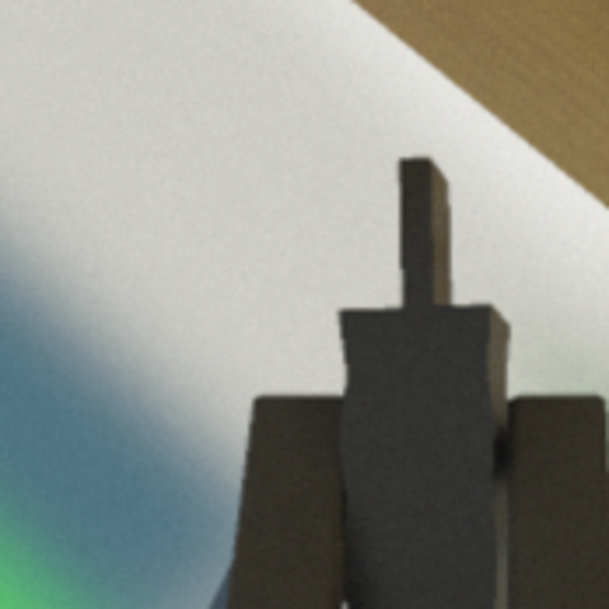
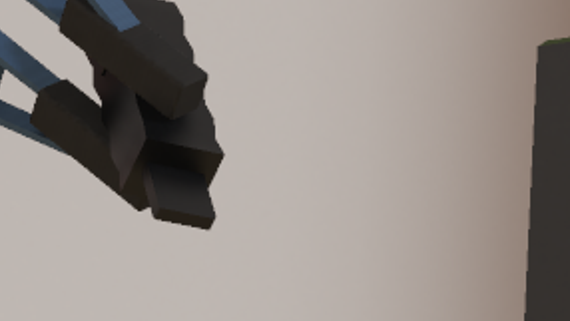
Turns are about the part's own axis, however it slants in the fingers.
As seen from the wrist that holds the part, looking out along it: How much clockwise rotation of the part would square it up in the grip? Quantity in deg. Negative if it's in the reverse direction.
7
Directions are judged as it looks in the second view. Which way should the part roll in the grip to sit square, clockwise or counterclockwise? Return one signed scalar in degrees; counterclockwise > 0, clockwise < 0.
7
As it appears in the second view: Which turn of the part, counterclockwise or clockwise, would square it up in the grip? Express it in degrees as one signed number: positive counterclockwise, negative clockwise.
7
